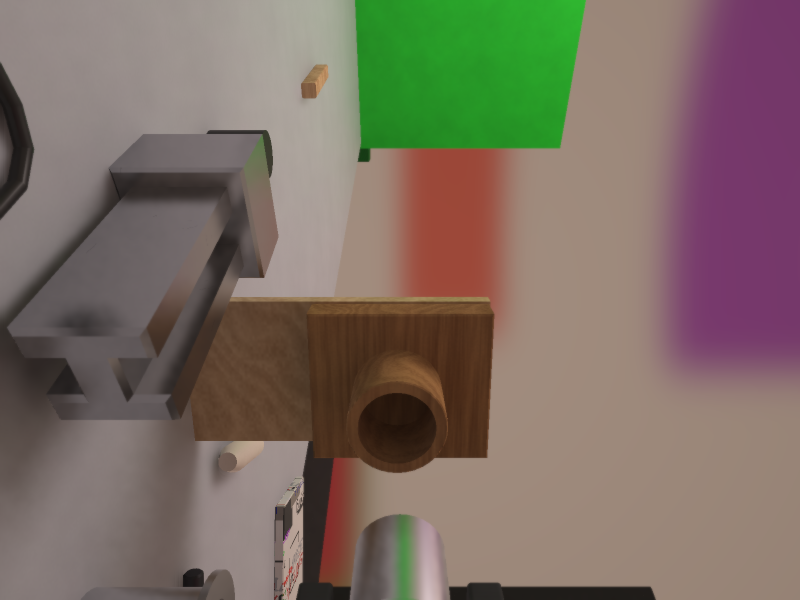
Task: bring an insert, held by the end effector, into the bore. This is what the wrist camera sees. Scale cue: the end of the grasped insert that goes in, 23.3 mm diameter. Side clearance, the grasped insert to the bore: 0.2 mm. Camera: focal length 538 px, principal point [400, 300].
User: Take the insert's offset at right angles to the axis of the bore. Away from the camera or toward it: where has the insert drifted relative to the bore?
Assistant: Away from it
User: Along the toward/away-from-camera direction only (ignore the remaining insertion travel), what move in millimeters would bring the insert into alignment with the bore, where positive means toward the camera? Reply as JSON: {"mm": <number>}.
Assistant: {"mm": 20}
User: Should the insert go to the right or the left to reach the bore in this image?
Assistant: The left
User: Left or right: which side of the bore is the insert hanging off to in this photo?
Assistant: right
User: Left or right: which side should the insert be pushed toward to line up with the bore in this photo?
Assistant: left
